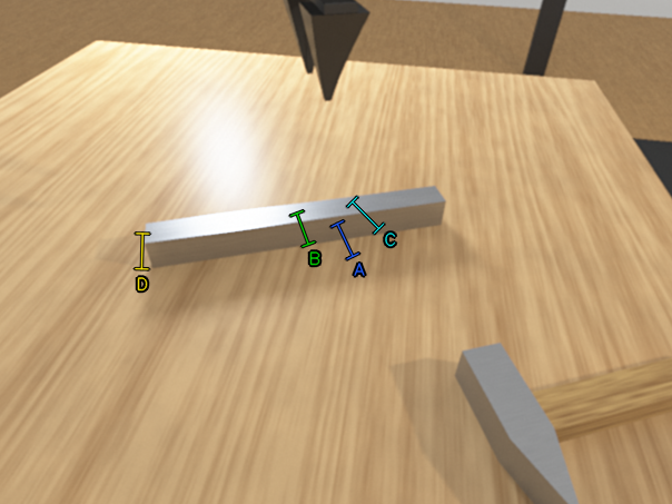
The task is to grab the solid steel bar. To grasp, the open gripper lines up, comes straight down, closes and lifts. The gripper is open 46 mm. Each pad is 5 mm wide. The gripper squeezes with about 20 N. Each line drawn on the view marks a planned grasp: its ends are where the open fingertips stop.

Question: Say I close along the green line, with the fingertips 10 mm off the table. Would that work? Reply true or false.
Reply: true
